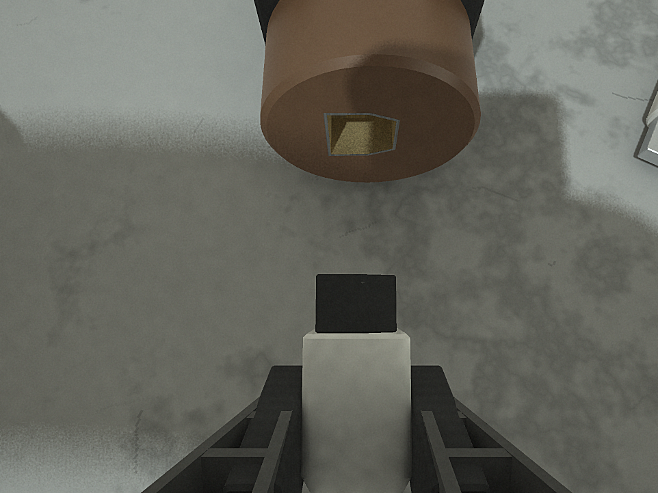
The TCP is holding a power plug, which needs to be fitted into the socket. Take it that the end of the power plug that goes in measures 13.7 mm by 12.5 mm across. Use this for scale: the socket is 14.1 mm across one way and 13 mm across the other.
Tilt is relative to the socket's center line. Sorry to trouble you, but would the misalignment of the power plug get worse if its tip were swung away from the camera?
No
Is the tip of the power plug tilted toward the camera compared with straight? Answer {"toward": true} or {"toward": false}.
{"toward": true}
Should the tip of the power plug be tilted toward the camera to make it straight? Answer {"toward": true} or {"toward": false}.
{"toward": false}
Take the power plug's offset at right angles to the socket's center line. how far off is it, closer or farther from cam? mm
closer, 2.9 mm
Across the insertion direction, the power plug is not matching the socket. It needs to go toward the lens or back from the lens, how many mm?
Back from the lens, 2.9 mm.
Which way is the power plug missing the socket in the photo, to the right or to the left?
It's missing it to the left.
